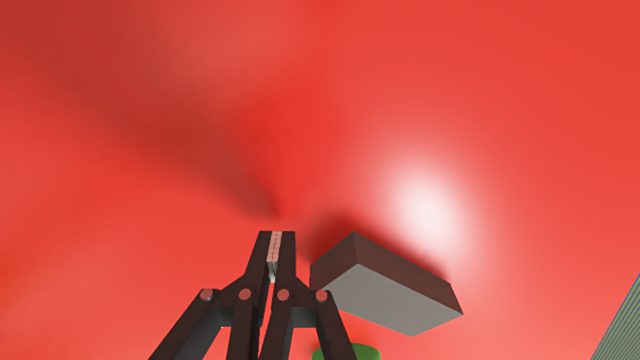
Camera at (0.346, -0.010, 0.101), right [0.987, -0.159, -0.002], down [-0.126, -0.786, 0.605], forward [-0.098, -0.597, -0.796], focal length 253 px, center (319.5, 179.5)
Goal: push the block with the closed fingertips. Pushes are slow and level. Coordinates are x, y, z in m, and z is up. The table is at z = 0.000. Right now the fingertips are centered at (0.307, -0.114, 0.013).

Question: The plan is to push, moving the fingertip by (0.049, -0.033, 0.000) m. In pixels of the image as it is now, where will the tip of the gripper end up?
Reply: (372, 269)

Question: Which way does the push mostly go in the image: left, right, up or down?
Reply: right

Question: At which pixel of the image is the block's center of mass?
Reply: (385, 290)

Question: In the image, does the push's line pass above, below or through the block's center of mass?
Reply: Above it

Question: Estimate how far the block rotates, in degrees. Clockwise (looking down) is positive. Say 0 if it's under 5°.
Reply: 13
